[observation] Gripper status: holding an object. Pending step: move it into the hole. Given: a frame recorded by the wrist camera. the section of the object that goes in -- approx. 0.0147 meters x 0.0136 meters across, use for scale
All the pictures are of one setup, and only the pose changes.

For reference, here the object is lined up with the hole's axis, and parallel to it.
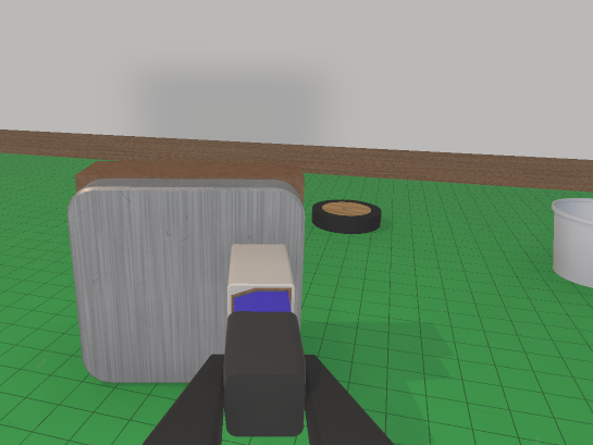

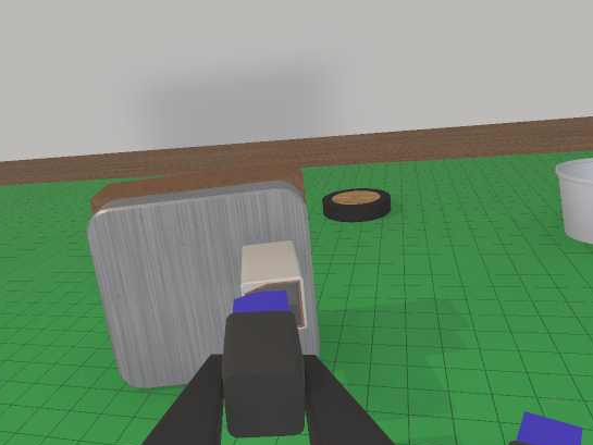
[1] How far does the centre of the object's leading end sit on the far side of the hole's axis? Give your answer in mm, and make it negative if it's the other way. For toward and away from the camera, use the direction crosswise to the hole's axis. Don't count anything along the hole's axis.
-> -3.4
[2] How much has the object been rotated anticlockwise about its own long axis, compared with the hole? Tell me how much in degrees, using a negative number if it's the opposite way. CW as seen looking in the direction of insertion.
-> -4
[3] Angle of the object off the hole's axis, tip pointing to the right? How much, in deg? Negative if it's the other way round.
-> 0
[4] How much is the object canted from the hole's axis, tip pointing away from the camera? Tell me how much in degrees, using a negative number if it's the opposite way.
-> 0
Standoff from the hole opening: 9.7 mm

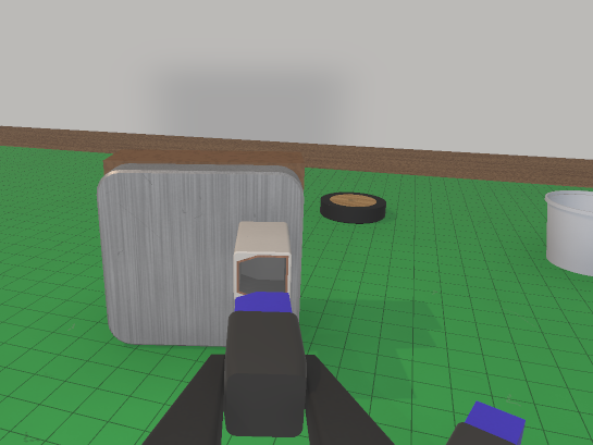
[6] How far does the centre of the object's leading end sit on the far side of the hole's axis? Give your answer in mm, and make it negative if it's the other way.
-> 0.1
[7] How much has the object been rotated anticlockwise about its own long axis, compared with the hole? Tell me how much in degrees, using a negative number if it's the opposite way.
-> -2
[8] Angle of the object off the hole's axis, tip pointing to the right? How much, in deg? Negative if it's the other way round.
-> -2
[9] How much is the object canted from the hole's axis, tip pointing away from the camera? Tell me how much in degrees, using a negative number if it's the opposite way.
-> 0
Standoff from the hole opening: 23.7 mm

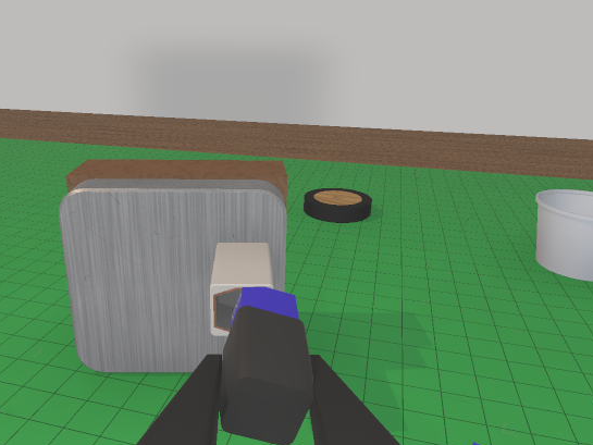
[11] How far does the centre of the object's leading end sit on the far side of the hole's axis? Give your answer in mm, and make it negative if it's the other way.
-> -5.5
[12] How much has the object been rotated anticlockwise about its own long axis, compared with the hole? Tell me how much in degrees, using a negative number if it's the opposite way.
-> -17
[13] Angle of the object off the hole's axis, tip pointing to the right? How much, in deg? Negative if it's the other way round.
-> 0
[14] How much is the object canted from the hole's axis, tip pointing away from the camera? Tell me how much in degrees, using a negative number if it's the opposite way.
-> -3
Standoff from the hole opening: 7.5 mm

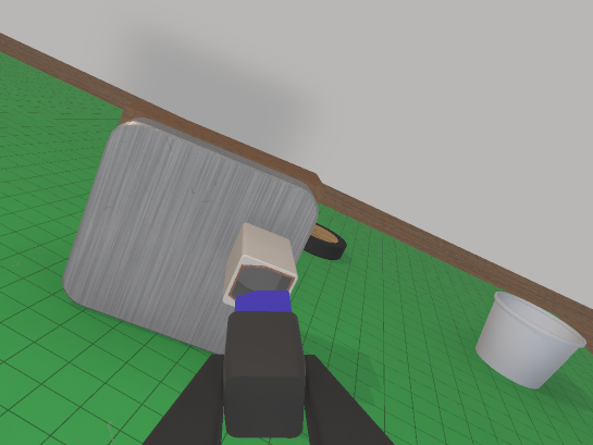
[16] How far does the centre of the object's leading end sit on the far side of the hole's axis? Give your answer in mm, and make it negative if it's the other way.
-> 0.1
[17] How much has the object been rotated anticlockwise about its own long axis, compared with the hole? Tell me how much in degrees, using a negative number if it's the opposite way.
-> 22
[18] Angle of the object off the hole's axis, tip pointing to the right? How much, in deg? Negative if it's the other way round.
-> 1
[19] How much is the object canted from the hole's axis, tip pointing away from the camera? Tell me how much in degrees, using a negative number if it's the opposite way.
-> -1
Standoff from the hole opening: 14.0 mm

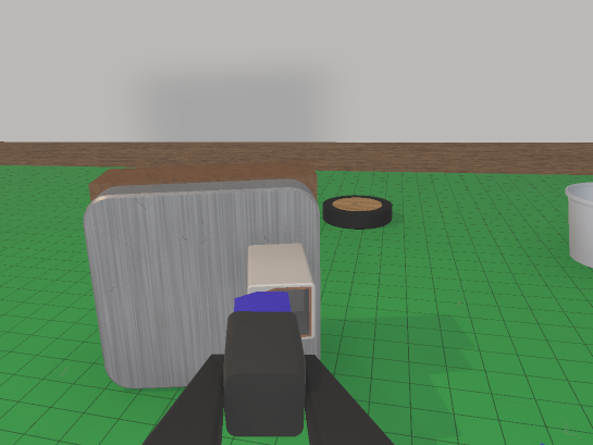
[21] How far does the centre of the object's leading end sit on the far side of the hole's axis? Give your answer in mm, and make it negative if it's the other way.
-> -0.5
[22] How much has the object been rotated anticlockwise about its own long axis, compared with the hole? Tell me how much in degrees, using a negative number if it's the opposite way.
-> -3
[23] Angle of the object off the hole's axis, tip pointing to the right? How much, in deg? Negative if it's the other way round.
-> 0
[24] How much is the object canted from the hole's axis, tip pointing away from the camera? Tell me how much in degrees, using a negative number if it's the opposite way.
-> 0
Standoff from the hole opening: 0.1 mm
